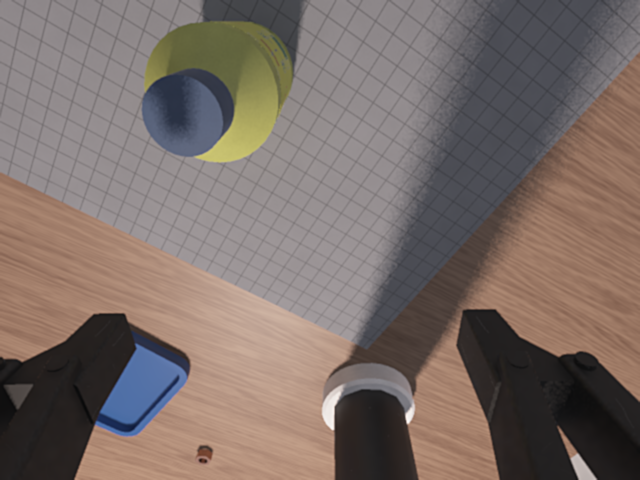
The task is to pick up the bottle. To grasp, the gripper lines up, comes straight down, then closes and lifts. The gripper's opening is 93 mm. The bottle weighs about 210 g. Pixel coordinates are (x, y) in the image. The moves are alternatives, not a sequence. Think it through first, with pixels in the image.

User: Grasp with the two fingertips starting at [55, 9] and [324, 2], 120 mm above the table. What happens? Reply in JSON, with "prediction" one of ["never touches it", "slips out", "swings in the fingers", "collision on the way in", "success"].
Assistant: Way in: clear.
Between the pads: nothing. They close 13 mm to the side of it.
Answer: {"prediction": "never touches it"}

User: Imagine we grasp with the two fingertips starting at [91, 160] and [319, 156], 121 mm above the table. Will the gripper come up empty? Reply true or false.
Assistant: Way in: clear.
The fingers overlap it by 16 mm from their tips.
They only catch its edge, so the first finger pushes it aside.
Answer: true
